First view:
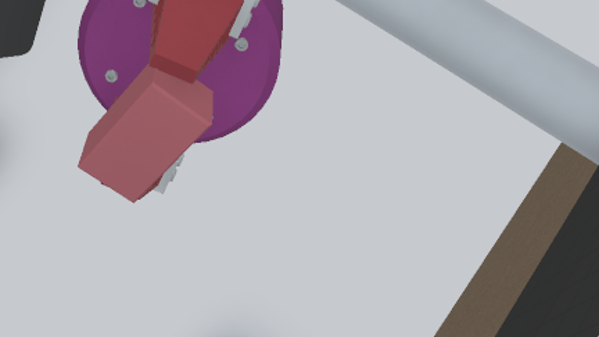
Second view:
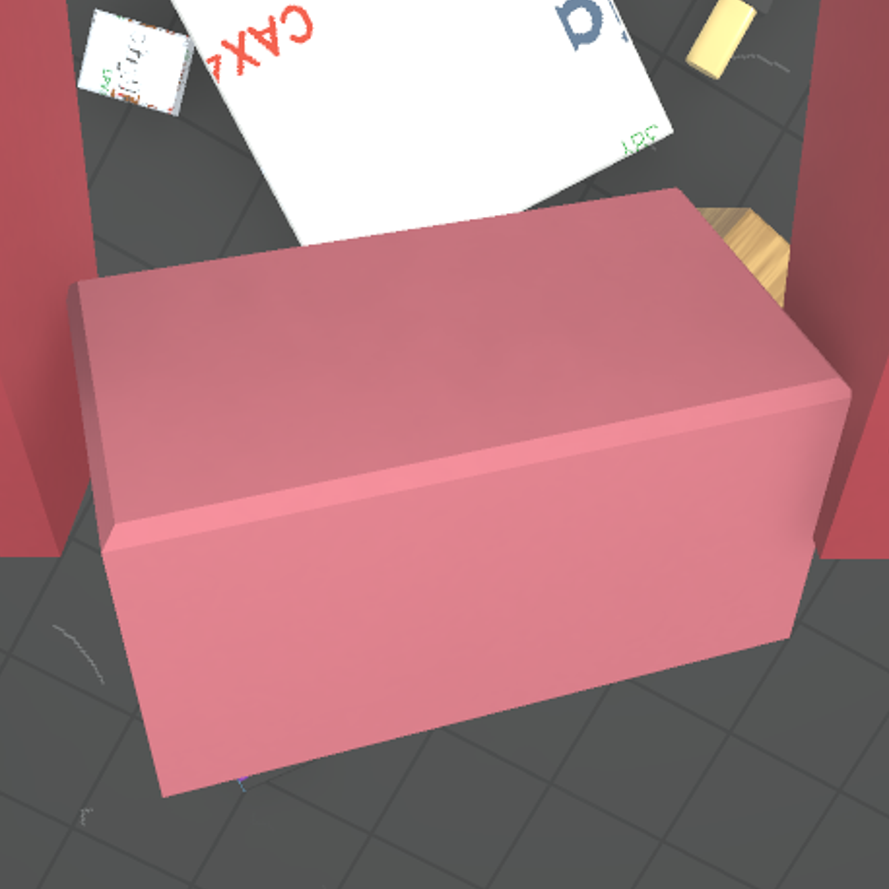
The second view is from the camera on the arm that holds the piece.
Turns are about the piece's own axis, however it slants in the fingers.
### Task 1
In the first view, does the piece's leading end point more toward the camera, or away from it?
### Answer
toward
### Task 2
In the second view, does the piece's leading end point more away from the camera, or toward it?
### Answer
away
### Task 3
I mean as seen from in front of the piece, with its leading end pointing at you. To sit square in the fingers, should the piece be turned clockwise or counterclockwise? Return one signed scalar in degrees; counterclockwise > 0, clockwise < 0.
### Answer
17
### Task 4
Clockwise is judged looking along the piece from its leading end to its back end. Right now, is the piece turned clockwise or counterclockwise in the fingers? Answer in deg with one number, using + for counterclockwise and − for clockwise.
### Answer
-17
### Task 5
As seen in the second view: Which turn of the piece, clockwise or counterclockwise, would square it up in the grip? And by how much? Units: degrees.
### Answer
17 deg clockwise
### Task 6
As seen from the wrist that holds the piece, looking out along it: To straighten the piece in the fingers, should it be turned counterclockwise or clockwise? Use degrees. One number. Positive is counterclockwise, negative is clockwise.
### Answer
-17
